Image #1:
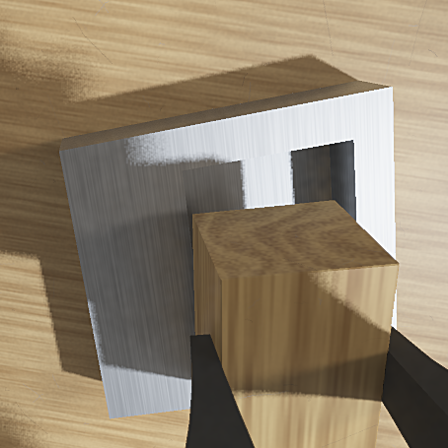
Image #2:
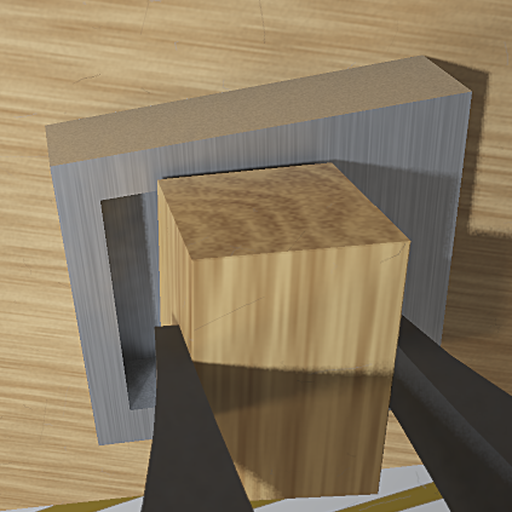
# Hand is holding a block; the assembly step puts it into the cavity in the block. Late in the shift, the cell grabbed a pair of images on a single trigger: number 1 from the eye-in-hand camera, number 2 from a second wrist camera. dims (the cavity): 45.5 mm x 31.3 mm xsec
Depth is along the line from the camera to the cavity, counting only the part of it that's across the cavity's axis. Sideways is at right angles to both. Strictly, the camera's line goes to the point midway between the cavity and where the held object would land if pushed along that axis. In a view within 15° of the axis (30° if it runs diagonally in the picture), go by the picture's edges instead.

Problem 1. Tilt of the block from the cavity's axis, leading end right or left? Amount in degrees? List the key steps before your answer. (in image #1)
Leading end at (259, 300)
20 mm back along its center line: (288, 355)
If it were straight, that would be at (287, 345)
The difference has a component of 2.6 px right
At about 6.04 px/mm, that's 2.6 / 6.04 = 0.4 mm
Its rear end leans asin(0.4 / 20) = 1° that way, so its leading end points left
Answer: Left, 1°
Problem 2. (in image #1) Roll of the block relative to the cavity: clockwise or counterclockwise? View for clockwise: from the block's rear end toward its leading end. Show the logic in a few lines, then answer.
Across its leading end, its midline runs from (194, 305) to (326, 294)
Matched to the cavity, that would run from (194, 310) to (326, 290)
So it's rolled about 5° clockwise
Answer: Clockwise
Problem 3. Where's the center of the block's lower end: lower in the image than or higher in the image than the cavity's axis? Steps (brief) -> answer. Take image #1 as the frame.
Leading end at (259, 300), cavity at (275, 267)
Gap along the axis ≈ 3.8 mm
Pushed straight in, it lands at (255, 293)
Its miss has a component of 26.9 px down in the image
Scale that way ≈ 4.66 px/mm
Offset = 26.9 / 4.66 = 5.8 mm
Answer: Lower
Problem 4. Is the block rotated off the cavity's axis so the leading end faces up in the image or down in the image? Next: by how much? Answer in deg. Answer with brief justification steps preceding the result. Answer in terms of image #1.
Leading end at (259, 300)
20 mm back along its center line: (288, 355)
If it were straight, that would be at (287, 345)
The difference has a component of 10.8 px down in the image
At about 5.3 px/mm, that's 10.8 / 5.3 = 2.0 mm
Its rear end leans asin(2.0 / 20) = 6° that way, so its leading end points up in the image
Answer: Up, 6°
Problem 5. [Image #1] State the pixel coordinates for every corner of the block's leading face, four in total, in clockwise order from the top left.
(192, 213), (334, 199), (320, 377), (196, 386)
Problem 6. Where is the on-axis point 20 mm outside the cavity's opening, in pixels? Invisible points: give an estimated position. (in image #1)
(305, 306)
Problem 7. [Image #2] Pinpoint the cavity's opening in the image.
(209, 300)
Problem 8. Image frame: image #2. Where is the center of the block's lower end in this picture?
(239, 285)
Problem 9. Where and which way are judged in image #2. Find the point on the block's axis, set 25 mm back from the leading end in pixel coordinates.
(285, 374)
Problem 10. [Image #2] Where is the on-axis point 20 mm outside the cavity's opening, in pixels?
(238, 378)
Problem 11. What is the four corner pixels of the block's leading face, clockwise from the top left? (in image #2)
(157, 179), (331, 162), (314, 380), (162, 390)
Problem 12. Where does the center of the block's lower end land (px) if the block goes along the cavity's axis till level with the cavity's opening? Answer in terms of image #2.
(234, 272)
